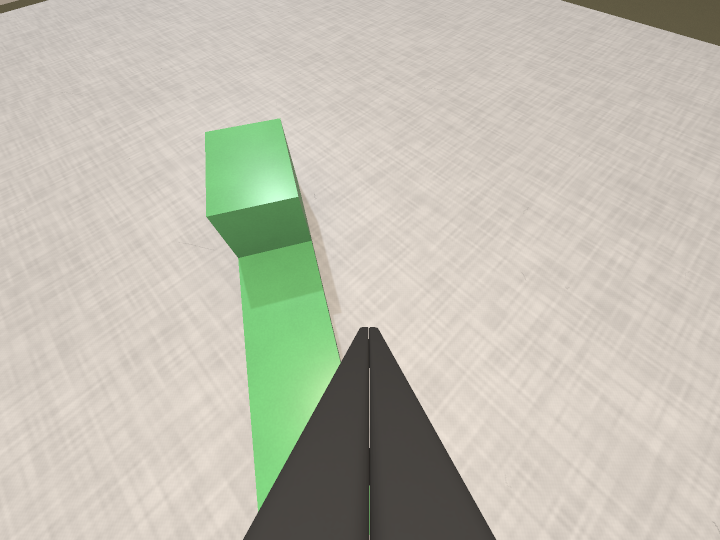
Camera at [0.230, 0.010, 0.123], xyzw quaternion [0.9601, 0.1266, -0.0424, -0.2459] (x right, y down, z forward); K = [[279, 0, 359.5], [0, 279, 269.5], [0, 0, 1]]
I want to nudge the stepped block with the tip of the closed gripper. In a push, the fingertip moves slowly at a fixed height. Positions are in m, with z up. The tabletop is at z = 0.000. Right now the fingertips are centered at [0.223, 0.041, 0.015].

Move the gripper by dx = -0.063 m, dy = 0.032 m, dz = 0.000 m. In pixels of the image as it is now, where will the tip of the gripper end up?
[258, 234]

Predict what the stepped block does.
It slides along with almost no turn.
